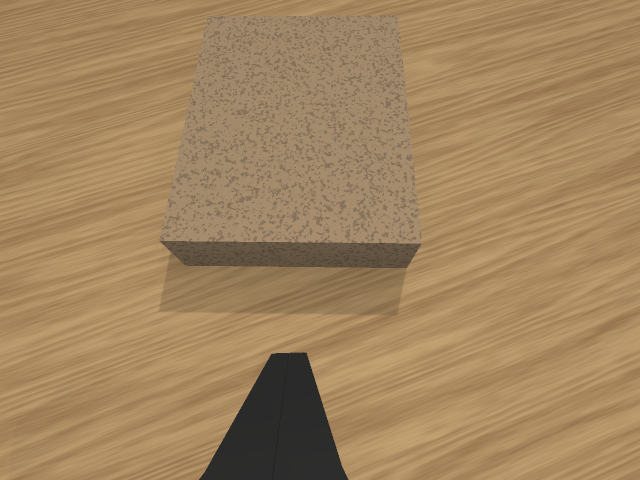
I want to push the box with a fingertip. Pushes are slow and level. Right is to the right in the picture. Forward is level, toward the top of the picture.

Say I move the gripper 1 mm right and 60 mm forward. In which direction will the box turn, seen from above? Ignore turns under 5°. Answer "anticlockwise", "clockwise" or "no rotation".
no rotation
